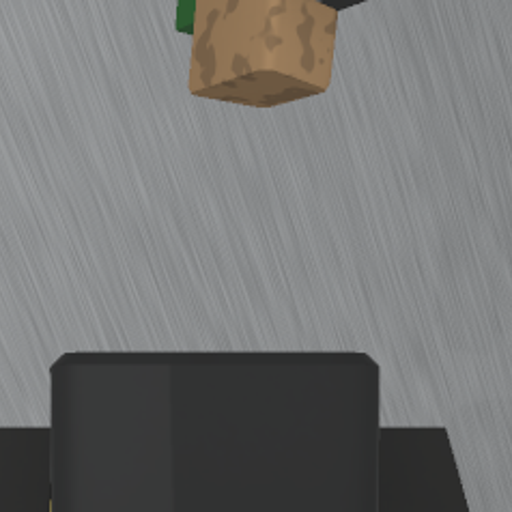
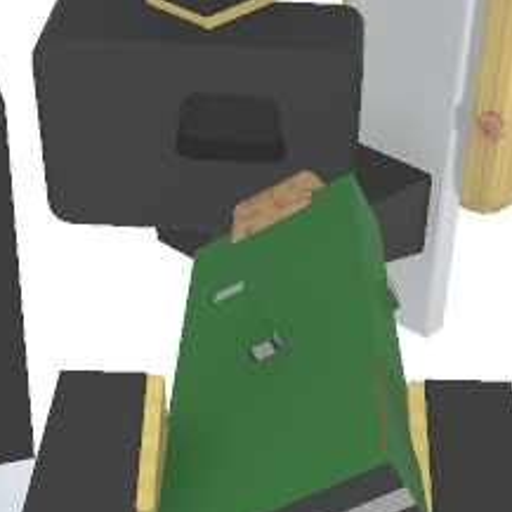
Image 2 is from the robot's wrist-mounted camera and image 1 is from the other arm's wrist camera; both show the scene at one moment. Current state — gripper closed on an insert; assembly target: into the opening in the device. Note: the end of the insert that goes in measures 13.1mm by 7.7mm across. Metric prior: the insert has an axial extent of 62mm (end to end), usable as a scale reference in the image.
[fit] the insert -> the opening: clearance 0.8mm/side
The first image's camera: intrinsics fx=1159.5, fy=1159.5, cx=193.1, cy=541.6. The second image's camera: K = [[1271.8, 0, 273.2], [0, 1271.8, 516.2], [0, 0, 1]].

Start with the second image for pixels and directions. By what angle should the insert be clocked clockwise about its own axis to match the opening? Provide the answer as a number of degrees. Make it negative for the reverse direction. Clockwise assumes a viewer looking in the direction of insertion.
30.1
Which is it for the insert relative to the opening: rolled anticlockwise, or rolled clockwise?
anticlockwise
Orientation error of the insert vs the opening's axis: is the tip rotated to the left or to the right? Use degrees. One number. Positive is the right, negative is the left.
-2.5
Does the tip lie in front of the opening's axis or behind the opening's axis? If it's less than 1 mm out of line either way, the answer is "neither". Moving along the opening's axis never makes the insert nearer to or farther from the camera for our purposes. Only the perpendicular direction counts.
in front
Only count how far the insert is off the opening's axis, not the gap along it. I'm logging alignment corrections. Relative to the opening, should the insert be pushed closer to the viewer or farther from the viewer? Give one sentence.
It should be pushed farther from the viewer.
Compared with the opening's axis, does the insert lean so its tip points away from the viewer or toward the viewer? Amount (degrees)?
6.1 degrees away
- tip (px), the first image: [260, 91]
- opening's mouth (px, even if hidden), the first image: [240, 366]
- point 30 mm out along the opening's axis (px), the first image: [241, 35]
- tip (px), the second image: [285, 213]
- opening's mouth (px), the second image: [230, 130]
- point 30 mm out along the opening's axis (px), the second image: [206, 253]
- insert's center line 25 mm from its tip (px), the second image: [285, 318]
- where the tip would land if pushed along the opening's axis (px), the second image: [296, 124]
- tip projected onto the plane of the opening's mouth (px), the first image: [259, 359]
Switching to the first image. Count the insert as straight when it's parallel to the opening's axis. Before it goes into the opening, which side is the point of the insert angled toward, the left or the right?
It's angled toward the left.
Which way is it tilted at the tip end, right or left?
left
